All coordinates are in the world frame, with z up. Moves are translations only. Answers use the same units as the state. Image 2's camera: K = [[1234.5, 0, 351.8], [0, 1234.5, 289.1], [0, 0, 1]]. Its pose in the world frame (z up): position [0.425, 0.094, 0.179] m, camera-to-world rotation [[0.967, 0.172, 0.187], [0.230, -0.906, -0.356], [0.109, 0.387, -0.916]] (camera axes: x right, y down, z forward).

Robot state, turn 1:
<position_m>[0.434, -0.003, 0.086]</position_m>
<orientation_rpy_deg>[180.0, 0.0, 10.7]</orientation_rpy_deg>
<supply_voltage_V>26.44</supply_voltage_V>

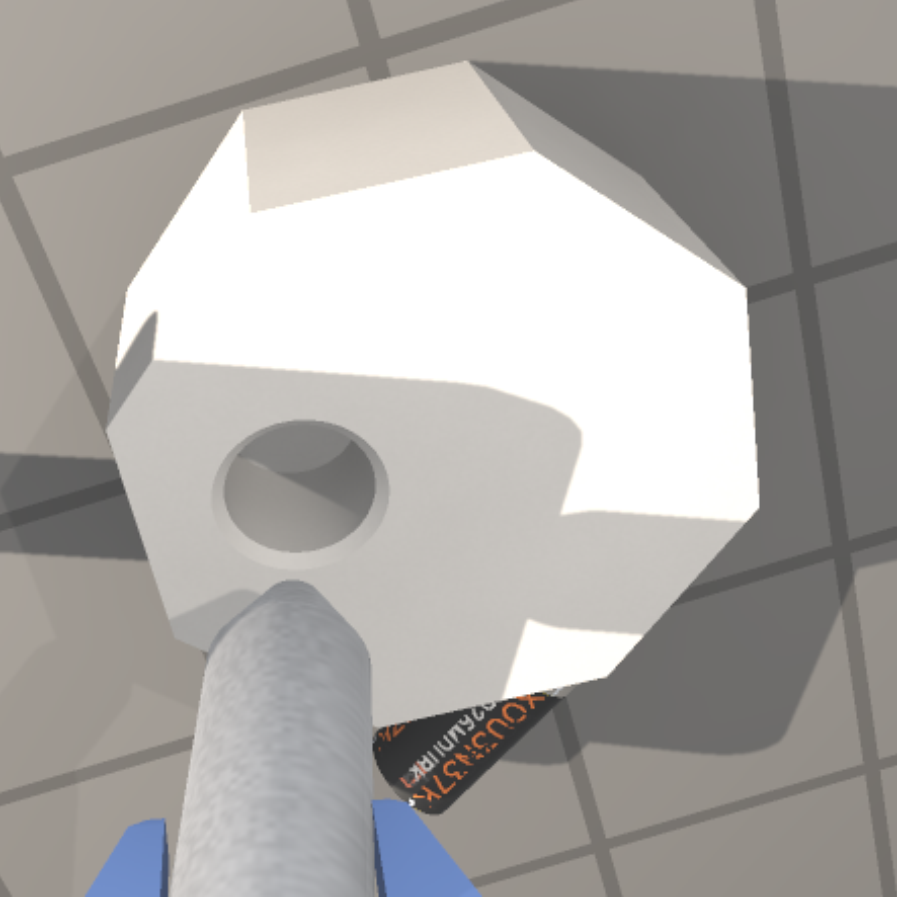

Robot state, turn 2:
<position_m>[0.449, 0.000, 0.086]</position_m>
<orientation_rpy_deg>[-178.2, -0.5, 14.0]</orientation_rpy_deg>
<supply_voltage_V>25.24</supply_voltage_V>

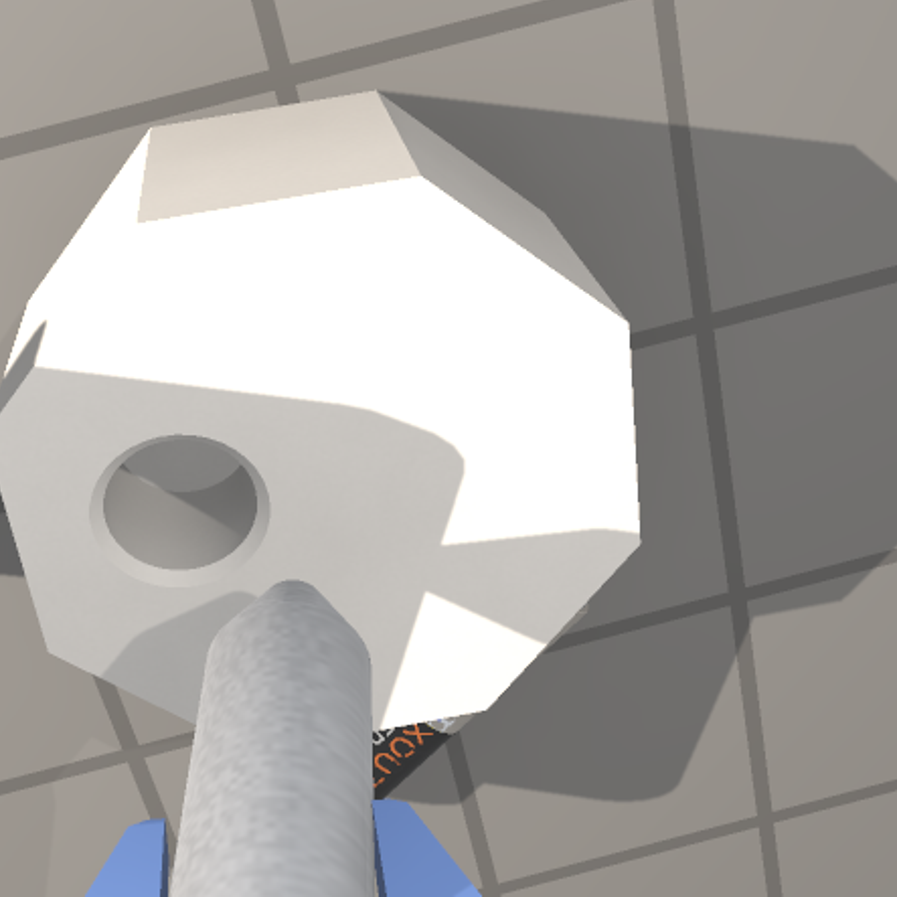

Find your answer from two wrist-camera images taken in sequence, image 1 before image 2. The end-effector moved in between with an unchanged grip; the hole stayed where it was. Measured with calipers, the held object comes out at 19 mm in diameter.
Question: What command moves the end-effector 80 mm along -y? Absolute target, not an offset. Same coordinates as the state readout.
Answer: [0.449, -0.080, 0.086]

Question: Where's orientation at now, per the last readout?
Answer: [-178.2, -0.5, 14.0]
